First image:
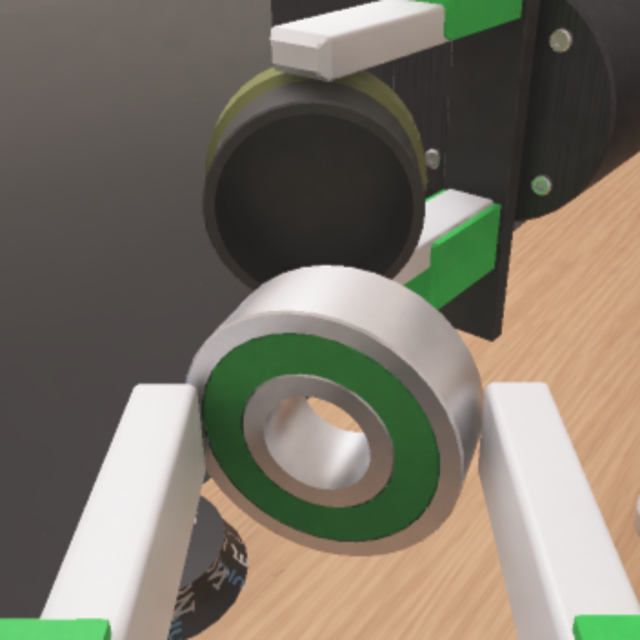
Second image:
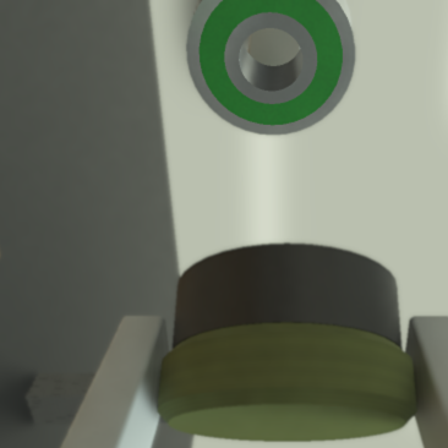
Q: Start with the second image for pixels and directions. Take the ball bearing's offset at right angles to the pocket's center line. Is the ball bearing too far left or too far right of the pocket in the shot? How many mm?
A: Left, 3 mm

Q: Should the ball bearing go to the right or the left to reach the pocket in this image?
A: The right

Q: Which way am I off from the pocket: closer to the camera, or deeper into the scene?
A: Closer to the camera.

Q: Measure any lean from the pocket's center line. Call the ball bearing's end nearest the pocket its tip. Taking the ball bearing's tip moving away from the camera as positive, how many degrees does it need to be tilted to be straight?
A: 20°

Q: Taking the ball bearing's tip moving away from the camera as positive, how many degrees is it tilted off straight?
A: -20°

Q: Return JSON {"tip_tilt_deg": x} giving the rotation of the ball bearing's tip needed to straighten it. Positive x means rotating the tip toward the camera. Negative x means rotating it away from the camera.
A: {"tip_tilt_deg": -20}
